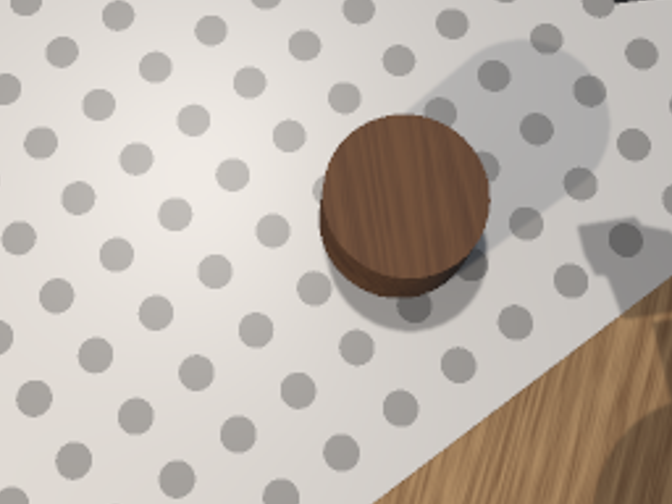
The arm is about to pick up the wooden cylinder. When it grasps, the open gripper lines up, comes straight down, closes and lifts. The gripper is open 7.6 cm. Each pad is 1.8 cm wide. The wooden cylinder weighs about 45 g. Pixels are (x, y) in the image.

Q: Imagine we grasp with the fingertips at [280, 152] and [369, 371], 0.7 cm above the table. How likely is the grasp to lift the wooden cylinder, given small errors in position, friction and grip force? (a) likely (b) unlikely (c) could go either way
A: b
